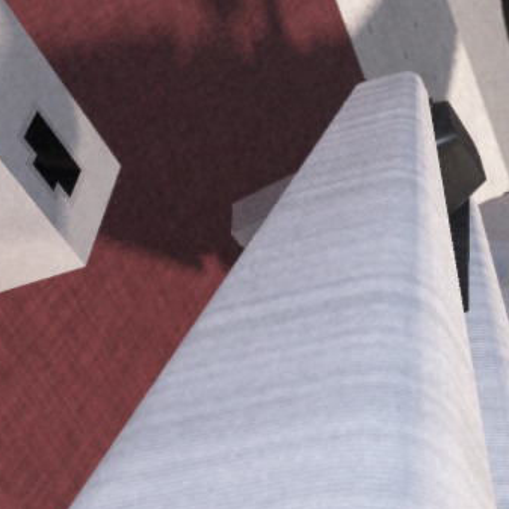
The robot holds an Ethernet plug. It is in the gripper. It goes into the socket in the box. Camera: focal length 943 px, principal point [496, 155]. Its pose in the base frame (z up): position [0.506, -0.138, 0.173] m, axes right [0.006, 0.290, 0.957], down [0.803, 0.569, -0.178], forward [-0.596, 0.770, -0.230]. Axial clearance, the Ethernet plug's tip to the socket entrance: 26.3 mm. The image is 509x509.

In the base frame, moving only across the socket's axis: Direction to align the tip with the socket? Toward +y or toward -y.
-y
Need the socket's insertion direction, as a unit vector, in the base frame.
[0.17, -0.04, -0.98]
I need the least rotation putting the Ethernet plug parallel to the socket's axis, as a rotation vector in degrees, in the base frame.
[-7, 6, -1]
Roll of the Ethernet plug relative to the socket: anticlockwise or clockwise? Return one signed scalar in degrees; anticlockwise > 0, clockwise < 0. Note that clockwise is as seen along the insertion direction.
+1.9
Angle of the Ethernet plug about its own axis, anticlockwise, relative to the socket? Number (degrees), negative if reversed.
+1.9
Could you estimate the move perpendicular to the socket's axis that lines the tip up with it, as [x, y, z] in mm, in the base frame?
[-18.0, -11.4, -2.6]
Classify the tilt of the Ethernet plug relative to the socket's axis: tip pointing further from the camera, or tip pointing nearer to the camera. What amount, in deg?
0.9° further
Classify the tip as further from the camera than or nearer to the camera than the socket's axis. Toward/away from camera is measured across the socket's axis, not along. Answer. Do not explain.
nearer
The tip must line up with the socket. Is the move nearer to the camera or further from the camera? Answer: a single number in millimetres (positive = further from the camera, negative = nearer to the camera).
+4.0
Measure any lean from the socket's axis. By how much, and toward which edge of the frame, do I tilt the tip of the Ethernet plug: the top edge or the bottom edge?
9.4° toward the top edge
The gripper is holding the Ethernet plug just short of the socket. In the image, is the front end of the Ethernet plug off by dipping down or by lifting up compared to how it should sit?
down
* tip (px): [254, 245]
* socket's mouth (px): [53, 154]
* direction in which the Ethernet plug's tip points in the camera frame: [-0.89, 0.44, 0.12]
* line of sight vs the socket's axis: 60.8°
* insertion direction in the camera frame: [-0.95, 0.29, 0.09]
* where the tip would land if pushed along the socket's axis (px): [85, 295]
